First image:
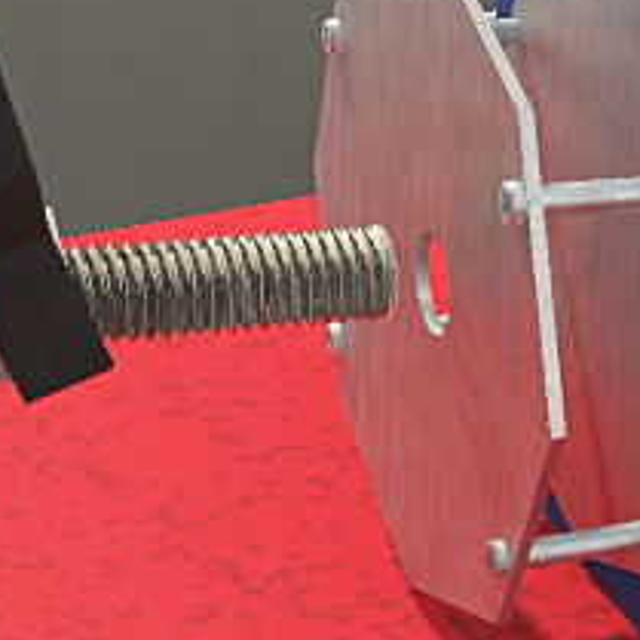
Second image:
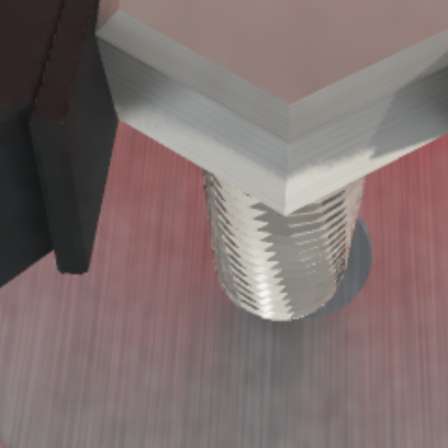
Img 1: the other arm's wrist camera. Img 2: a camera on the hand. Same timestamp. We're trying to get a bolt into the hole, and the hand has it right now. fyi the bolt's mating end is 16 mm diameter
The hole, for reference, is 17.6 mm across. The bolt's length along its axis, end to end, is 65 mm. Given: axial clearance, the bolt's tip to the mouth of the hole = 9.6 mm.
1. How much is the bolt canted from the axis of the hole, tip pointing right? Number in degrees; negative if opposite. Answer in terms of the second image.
0
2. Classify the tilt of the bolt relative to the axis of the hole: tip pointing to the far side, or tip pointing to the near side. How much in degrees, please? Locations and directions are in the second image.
Far side, 1°
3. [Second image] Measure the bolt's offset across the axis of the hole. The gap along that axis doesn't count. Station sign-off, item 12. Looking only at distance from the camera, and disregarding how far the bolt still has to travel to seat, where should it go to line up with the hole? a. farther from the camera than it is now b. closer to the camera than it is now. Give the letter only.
a
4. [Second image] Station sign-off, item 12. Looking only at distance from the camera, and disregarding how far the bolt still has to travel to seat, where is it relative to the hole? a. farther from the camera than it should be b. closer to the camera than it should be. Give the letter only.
b
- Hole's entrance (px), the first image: (432, 283)
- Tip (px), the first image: (383, 271)
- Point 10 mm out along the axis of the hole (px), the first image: (375, 289)
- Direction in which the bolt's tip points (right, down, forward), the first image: [0.88, -0.13, 0.46]
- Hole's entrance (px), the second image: (304, 250)
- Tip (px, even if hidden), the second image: (280, 257)
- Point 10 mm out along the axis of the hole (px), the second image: (307, 222)
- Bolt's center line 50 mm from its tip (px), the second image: (289, 47)
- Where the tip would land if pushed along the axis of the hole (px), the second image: (279, 282)
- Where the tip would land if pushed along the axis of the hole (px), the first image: (438, 266)
